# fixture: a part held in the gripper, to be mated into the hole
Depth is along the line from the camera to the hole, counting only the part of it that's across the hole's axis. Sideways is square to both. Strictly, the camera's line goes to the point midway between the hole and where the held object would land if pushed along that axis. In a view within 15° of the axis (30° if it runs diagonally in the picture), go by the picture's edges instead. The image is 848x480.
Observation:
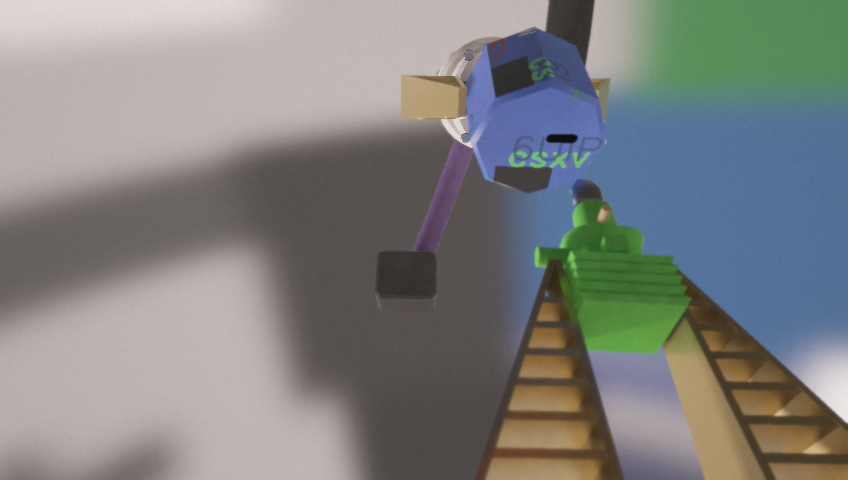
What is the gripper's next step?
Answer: Tilt the part's back end 2° right, pivoting on its leading end. Move the part 2.3 mm left and 4.0 mm towards the camera. Then guide it straight in.
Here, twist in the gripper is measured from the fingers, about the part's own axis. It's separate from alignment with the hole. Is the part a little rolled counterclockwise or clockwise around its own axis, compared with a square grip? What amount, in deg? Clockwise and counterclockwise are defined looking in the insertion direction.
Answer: 0°
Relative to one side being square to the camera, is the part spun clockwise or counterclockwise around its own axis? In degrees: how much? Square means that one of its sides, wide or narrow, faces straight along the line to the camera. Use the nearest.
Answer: Clockwise, 24°
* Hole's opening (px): (561, 138)
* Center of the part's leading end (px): (583, 180)
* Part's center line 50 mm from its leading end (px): (620, 320)
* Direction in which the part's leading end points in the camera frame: [0.05, -0.72, 0.70]
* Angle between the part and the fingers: 2°
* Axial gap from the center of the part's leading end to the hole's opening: 17.9 mm
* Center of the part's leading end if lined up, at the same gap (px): (572, 173)
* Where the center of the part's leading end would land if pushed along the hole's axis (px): (572, 145)
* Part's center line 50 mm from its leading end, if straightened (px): (629, 320)
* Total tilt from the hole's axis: 2°
